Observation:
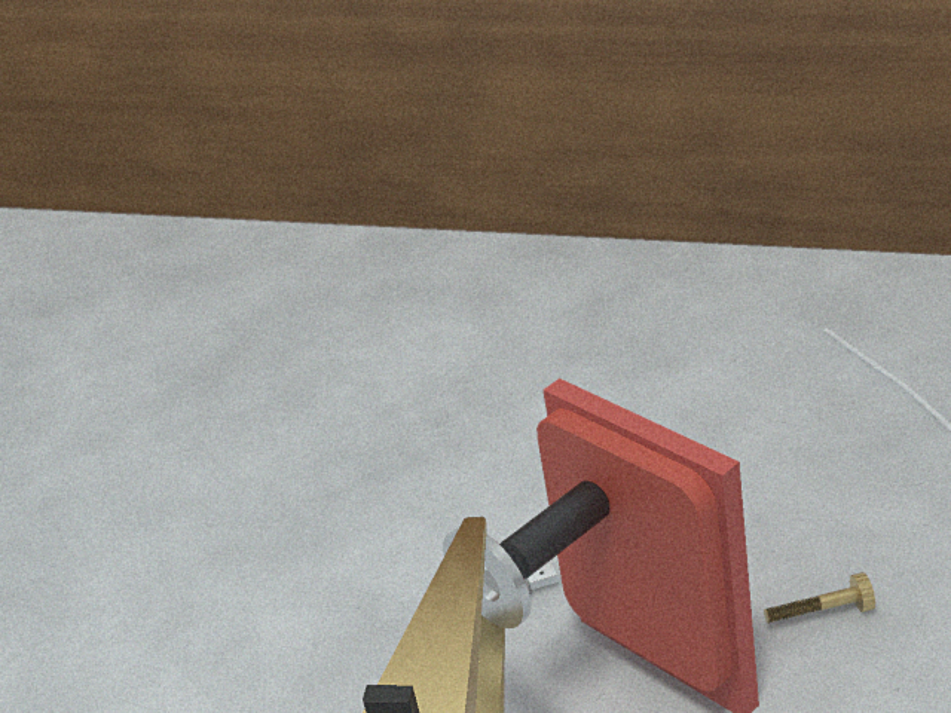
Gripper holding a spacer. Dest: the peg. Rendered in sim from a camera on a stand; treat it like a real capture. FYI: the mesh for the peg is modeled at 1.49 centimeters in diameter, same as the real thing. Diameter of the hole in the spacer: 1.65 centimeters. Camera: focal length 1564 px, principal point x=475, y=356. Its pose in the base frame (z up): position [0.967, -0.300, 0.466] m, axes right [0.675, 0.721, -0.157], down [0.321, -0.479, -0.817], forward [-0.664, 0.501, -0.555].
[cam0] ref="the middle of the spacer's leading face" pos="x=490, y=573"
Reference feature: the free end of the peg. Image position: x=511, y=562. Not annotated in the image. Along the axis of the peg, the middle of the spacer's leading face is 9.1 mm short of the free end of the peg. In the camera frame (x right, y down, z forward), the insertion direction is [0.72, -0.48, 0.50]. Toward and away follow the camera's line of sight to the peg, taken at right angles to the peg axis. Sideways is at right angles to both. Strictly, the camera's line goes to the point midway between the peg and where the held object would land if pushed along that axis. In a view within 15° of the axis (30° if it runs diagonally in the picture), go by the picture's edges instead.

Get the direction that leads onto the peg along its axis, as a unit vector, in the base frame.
[0.00, 1.00, 0.00]
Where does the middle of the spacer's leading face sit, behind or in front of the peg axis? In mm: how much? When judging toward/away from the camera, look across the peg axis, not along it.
In front, 1.1 mm
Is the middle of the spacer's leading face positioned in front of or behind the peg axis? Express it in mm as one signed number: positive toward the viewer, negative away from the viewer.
1.1
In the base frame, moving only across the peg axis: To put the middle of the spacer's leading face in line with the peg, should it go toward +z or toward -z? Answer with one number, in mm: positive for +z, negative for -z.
-1.6
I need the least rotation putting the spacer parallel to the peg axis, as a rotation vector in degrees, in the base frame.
[0, 0, 0]
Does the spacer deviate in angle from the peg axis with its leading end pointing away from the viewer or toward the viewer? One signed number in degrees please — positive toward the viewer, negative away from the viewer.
0.0
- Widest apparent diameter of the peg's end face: 37 px
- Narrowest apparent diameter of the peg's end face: 16 px
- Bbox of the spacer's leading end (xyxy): [451, 524, 531, 621]
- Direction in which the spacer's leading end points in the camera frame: [0.72, -0.48, 0.50]
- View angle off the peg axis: 63.2 deg
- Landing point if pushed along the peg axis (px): x=510, y=558
